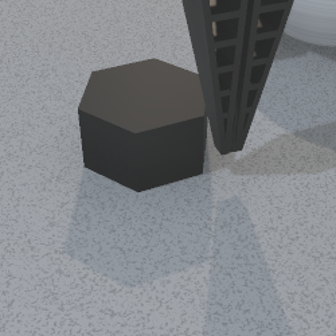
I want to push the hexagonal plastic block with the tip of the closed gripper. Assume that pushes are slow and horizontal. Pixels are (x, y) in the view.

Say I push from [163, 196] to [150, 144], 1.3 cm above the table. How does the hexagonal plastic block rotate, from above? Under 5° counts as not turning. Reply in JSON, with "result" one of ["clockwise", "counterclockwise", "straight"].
{"result": "straight"}
